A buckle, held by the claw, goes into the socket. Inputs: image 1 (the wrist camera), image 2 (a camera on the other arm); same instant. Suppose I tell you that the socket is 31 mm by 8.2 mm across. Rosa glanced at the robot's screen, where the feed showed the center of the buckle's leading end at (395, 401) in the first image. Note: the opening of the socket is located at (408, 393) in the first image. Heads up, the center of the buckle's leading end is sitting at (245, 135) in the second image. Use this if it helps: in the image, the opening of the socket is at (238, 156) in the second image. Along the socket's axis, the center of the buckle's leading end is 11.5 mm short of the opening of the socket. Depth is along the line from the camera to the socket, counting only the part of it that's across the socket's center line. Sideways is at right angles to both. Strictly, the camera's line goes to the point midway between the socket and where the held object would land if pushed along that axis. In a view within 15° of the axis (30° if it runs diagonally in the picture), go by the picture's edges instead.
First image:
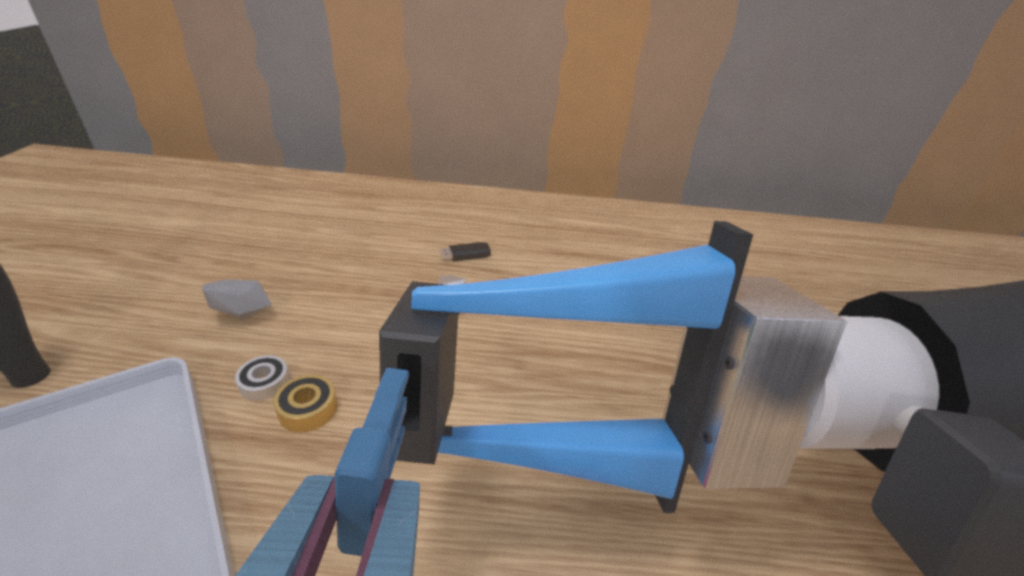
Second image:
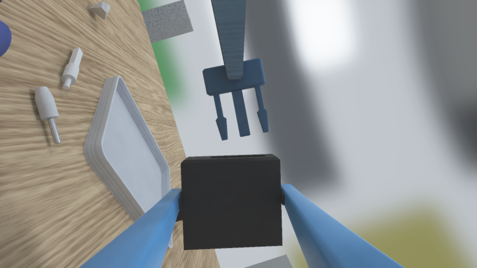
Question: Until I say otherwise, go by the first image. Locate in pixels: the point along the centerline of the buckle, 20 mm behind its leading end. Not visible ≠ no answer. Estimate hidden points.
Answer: (378, 451)
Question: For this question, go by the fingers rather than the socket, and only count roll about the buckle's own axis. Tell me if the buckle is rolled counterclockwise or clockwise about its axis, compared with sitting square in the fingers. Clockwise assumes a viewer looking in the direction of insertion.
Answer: clockwise
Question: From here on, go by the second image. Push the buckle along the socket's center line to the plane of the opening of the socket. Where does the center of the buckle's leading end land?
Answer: (246, 156)
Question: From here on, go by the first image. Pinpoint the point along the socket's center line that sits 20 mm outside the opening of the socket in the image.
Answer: (393, 430)
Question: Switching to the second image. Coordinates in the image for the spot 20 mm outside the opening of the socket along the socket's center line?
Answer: (237, 121)
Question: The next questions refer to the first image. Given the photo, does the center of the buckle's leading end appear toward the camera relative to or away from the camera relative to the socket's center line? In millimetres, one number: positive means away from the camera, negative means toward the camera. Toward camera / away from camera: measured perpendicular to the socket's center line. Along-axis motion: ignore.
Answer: -3.8
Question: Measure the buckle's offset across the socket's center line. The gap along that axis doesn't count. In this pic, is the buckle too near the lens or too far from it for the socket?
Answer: Too near
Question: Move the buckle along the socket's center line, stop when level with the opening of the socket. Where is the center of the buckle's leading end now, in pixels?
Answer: (404, 381)
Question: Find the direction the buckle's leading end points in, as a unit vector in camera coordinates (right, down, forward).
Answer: [0.04, -0.51, 0.86]
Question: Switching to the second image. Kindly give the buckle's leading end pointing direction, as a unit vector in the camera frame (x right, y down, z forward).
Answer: [0.19, 0.98, 0.04]
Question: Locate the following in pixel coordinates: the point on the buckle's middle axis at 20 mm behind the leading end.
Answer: (238, 101)
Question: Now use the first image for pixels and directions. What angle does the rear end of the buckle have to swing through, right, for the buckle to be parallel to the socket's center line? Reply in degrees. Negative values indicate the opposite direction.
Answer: -4
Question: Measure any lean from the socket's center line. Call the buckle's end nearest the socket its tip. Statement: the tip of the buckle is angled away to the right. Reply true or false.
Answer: false
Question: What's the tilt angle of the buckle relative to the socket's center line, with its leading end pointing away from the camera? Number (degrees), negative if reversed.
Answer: -8
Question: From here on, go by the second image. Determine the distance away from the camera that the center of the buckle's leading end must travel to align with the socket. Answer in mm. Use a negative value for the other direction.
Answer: -1.6
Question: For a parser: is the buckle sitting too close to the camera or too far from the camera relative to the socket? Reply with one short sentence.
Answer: It is too far from the camera.
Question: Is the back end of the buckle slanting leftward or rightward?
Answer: It slants leftward.
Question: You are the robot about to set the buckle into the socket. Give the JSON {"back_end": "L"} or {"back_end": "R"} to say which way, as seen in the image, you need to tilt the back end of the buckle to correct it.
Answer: {"back_end": "R"}
